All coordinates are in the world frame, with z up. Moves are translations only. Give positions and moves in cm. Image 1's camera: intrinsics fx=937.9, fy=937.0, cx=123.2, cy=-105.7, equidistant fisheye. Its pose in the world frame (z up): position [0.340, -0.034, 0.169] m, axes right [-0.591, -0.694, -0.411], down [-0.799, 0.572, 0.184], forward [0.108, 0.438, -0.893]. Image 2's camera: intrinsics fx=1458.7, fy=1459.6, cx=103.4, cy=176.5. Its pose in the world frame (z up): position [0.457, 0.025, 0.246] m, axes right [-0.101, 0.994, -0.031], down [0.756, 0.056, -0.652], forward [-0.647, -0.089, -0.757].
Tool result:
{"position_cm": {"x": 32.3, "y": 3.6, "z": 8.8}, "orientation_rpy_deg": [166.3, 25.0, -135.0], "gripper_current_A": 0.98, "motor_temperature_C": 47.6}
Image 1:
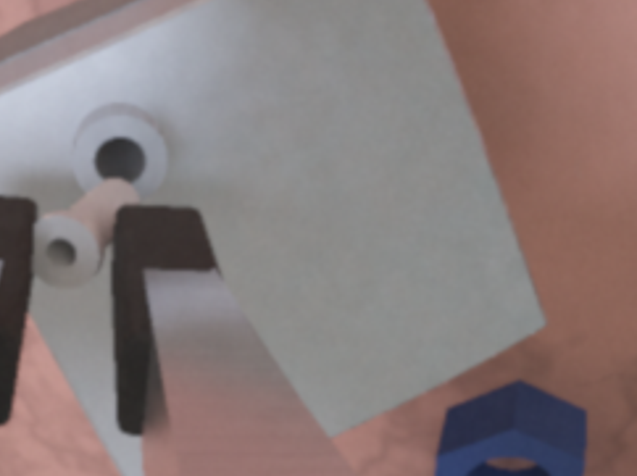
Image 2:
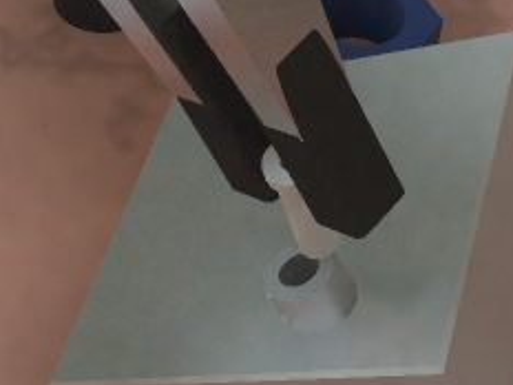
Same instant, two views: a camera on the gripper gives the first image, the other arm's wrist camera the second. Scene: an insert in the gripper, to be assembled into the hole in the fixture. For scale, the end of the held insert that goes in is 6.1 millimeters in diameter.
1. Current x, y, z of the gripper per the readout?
{"x": 32.3, "y": 3.6, "z": 8.8}

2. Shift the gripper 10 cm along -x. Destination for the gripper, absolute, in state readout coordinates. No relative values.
{"x": 22.3, "y": 3.6, "z": 8.8}

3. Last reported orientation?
[166.3, 25.0, -135.0]
